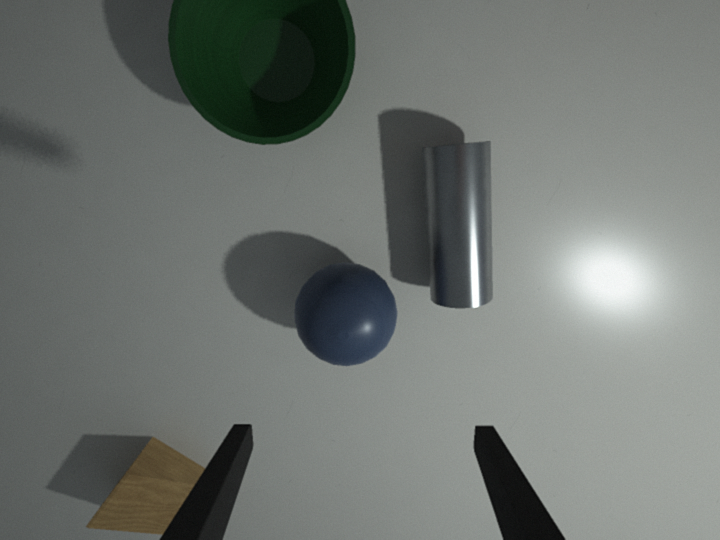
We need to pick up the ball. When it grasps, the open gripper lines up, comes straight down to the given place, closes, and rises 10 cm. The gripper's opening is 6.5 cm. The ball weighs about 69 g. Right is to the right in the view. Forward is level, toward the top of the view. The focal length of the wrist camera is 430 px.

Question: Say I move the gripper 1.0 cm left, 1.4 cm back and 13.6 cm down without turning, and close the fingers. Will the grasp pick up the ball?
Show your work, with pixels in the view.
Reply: Open fingertips: (292, 310) and (399, 310)
Their height above the table: 2.3 cm
Way in: clear.
The fingers overlap it by 3.7 cm from their tips.
Width at the pads: 6.0 cm
Once gripped, the pads press on it head-on.
Weight: about 69 g
Center of mass: (345, 313), 0.1 cm horizontally from the middle of where it's gripped
The pads can hold that.
Answer: Yes

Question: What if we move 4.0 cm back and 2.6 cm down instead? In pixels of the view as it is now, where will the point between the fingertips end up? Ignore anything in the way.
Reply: (363, 481)

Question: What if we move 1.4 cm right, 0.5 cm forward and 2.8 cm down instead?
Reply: (402, 372)

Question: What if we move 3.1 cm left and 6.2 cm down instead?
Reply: (292, 342)

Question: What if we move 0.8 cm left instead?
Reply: (334, 435)
